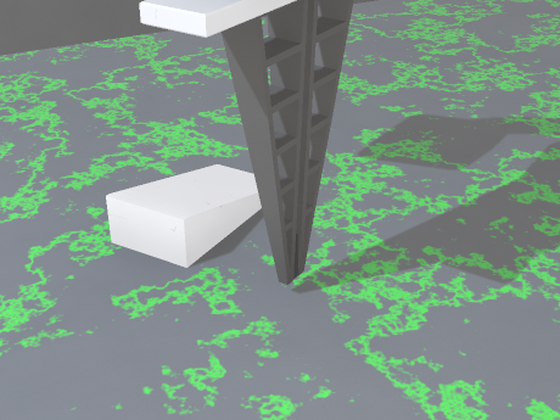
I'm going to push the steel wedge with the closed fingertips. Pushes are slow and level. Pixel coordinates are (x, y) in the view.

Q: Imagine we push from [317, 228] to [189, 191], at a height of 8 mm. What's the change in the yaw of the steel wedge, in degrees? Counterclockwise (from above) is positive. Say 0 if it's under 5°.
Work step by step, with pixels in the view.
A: In the view, it goes mostly left.
The center of mass is at [189, 208].
The push's line passes above the center of mass.
Pushing left, above the center of mass, turns it counterclockwise.
Answer: 25
